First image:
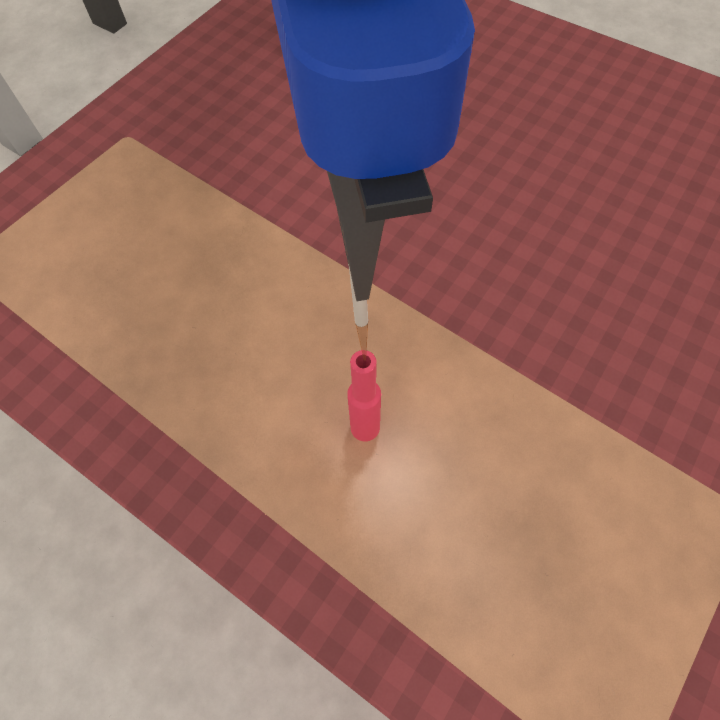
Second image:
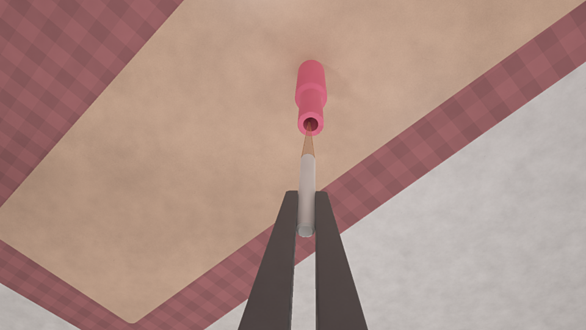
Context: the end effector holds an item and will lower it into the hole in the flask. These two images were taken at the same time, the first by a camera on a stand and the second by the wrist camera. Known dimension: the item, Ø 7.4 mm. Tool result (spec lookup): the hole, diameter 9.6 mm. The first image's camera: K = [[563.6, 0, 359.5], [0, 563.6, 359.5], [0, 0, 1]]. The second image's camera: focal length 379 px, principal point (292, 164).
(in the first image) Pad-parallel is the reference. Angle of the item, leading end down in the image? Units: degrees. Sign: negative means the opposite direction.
0
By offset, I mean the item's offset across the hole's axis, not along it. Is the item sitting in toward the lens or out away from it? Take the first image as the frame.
out
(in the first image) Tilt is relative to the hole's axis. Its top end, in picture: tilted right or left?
left
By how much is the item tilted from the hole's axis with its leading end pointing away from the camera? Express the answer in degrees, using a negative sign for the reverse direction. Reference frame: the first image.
0
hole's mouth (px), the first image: (363, 361)
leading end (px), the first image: (364, 359)
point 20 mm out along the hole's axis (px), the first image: (362, 346)
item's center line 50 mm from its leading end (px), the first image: (361, 318)
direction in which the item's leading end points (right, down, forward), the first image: [0.05, 0.45, 0.89]
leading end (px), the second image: (309, 122)
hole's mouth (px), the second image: (310, 124)
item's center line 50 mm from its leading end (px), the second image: (307, 162)
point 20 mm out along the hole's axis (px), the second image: (310, 137)
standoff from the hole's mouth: 0 mm
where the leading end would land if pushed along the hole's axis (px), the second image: (309, 122)
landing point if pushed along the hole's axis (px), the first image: (364, 359)
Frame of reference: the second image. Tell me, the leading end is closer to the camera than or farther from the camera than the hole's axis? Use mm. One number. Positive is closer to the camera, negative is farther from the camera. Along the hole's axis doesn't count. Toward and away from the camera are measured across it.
1
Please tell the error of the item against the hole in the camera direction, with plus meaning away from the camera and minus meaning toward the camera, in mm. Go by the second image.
-1 mm
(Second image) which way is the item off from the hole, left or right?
left
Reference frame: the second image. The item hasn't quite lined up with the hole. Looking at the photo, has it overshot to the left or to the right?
It has overshot to the left.
